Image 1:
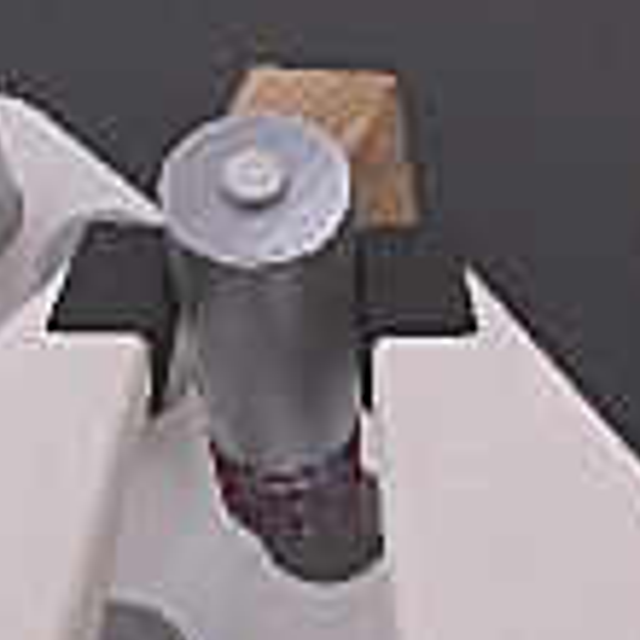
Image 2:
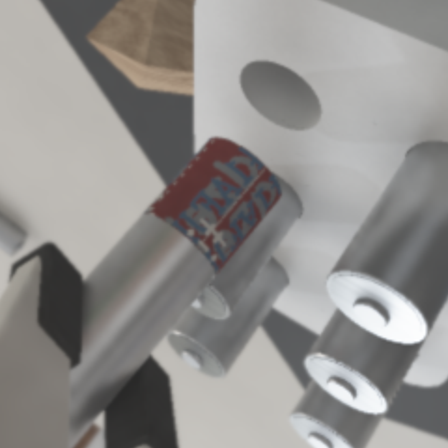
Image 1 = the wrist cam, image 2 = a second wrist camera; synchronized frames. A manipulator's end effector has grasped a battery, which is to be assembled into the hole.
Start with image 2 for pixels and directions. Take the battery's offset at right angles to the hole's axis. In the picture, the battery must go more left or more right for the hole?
More left
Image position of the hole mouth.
(279, 96)
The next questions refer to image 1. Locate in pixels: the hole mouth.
(325, 519)
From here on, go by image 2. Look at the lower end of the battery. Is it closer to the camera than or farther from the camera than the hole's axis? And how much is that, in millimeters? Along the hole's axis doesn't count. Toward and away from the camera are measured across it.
2.5 mm farther
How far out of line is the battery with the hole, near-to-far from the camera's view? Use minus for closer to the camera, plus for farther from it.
+2.5 mm
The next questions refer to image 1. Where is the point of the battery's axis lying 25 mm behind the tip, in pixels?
(275, 356)
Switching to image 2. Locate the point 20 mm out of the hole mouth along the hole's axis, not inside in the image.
(211, 183)
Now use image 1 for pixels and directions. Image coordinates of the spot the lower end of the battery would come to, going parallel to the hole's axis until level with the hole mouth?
(293, 512)
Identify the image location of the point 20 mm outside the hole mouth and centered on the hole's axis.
(325, 466)
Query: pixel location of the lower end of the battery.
(290, 479)
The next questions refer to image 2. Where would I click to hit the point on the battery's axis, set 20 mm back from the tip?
(163, 262)
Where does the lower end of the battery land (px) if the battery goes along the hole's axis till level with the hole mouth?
(286, 112)
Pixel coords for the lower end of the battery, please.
(244, 167)
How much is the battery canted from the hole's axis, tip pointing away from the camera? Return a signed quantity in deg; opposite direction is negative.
-8.7
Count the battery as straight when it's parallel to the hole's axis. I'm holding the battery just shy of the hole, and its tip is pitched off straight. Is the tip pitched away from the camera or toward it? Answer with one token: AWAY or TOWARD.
TOWARD
